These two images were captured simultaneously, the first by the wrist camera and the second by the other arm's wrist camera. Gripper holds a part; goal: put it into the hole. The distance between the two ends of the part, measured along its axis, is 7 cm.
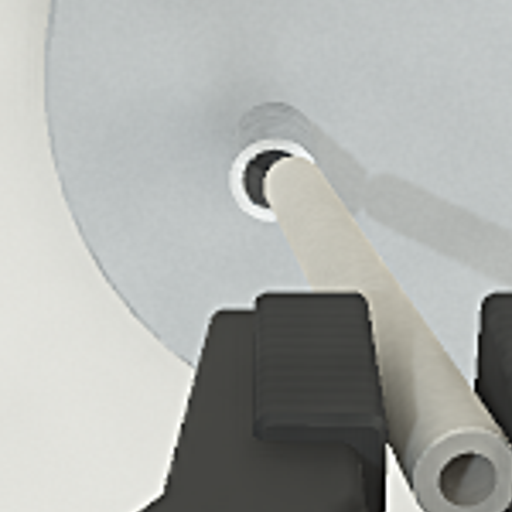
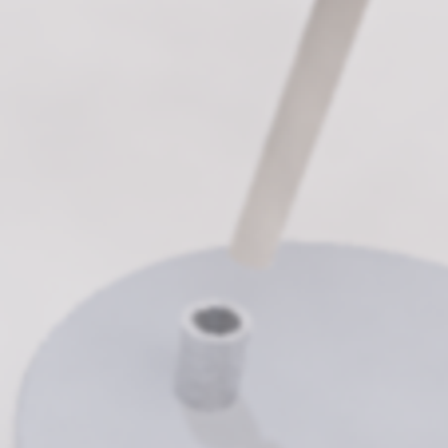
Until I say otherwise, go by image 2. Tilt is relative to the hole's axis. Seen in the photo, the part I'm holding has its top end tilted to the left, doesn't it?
No
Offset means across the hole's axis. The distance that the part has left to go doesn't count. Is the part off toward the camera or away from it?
away
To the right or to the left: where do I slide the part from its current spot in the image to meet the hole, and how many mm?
To the left, 3.0 mm
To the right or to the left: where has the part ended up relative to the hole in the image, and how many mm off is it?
To the right, 3.0 mm
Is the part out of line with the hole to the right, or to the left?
right
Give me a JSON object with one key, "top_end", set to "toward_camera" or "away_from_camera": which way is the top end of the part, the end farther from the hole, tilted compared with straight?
{"top_end": "away_from_camera"}
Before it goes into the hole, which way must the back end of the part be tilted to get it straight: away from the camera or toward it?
The back end must be tilted 4.4° toward the camera.
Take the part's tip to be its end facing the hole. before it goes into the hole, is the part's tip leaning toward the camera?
yes
